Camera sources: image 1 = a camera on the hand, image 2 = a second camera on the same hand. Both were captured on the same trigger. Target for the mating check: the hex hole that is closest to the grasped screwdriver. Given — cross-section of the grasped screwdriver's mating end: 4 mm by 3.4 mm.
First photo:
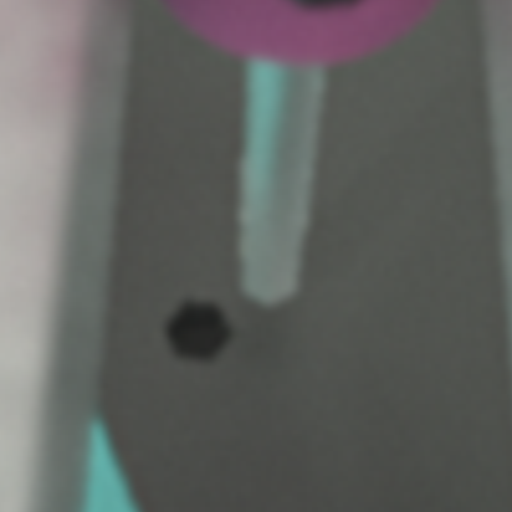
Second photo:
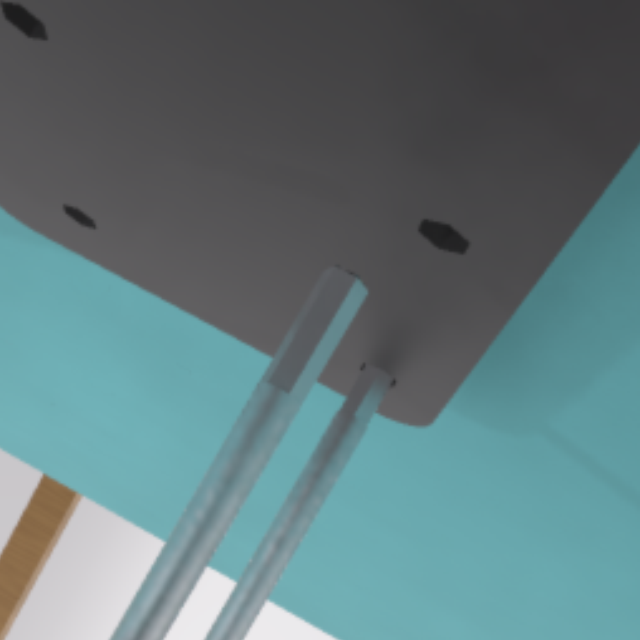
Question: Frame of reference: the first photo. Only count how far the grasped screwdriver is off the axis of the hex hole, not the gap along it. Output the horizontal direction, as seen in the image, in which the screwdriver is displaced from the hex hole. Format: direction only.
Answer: right
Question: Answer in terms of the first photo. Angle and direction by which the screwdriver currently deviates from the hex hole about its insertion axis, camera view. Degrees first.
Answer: 23.3° clockwise
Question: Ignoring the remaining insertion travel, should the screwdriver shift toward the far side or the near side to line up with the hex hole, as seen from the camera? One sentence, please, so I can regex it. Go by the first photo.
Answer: It should shift toward the near side.
